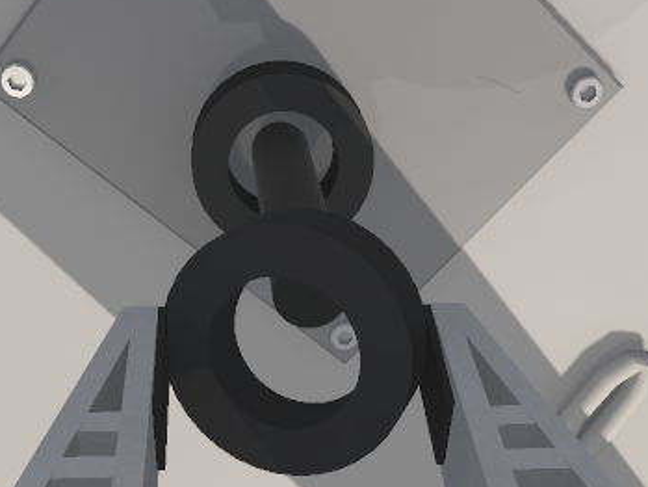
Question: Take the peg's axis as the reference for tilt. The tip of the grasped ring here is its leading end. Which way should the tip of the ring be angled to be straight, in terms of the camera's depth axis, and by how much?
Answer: Toward the camera, 13°
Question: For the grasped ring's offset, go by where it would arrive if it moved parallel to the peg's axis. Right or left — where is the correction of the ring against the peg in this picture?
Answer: Right
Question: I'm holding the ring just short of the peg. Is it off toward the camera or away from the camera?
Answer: It's off away from the camera.
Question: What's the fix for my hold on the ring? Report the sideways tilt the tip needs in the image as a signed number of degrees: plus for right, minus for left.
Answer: -21°
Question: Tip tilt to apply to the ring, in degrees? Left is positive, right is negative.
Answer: +21°
